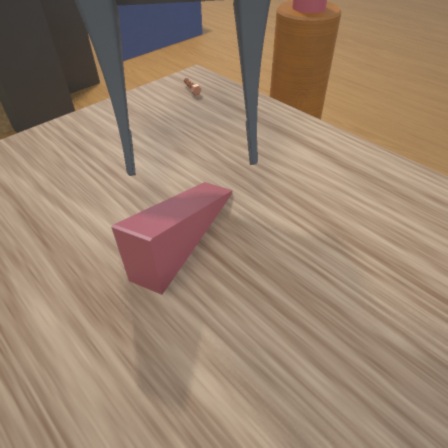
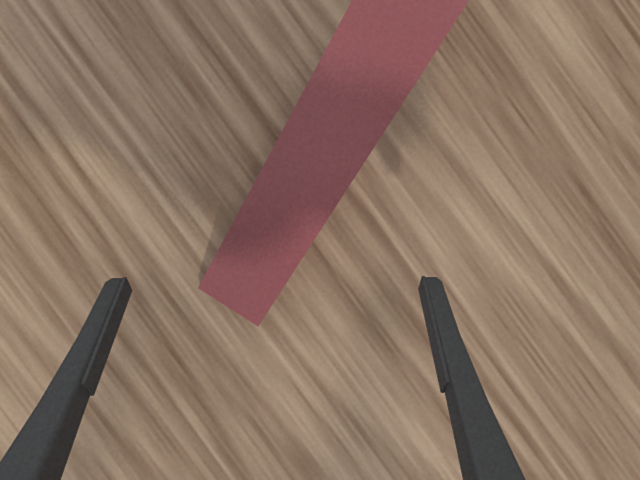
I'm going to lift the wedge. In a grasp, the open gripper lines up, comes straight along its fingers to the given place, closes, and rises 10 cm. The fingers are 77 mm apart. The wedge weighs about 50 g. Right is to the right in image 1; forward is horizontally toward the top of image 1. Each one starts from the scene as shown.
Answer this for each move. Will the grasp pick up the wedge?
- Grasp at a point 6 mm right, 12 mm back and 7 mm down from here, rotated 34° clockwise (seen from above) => No
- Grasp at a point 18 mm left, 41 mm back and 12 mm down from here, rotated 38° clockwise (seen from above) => Yes
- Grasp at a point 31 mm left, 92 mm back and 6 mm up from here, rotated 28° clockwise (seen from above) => No
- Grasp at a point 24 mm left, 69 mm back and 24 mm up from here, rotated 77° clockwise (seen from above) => No
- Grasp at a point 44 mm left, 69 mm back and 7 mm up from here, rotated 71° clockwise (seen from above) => No
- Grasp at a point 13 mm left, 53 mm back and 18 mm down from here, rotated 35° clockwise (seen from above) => Yes
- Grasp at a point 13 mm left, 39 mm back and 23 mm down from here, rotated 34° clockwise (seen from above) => Yes
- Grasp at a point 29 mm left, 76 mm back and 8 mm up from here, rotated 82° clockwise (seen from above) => No
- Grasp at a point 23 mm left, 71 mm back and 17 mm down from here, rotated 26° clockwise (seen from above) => Yes
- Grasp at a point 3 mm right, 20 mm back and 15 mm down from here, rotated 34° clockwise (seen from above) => Yes
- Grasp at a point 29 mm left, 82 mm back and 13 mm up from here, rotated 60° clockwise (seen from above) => No
